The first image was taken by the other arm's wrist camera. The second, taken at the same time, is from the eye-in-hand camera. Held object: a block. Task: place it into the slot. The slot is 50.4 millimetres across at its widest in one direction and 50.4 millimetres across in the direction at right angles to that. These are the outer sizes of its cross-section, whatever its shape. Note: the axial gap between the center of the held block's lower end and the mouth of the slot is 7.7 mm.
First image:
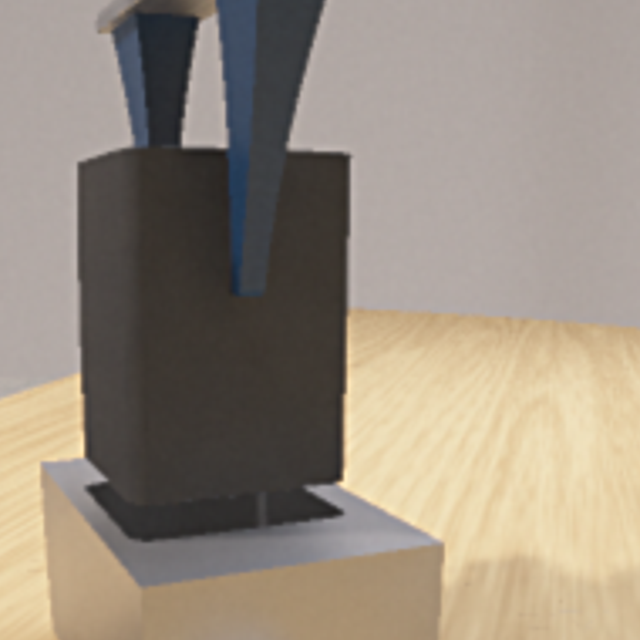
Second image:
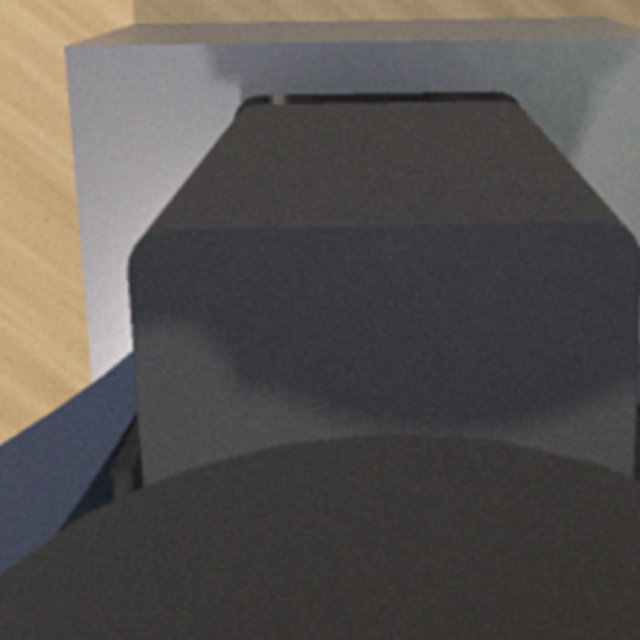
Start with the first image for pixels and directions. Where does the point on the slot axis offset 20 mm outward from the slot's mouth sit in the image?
(206, 415)
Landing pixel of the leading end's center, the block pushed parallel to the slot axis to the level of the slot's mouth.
(208, 499)
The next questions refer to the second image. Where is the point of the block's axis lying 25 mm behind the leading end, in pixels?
(384, 298)
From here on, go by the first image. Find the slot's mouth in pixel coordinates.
(207, 499)
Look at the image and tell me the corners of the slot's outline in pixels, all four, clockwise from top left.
(80, 484), (264, 464), (352, 515), (133, 544)
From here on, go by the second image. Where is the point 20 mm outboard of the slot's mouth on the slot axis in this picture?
(381, 269)
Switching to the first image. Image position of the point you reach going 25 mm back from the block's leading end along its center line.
(206, 361)
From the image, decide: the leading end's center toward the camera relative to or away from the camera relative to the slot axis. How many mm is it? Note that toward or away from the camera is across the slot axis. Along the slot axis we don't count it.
toward, 0.4 mm
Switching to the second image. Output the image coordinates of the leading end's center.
(383, 246)
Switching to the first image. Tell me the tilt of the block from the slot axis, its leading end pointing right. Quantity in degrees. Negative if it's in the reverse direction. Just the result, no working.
0
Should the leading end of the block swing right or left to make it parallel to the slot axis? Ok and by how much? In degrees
0°
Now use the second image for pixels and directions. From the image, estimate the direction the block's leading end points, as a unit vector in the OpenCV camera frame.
[-0.02, -0.22, 0.98]
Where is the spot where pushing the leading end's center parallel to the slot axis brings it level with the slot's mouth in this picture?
(383, 234)
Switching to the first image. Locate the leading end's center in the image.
(207, 467)
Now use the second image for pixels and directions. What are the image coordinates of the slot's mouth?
(381, 233)
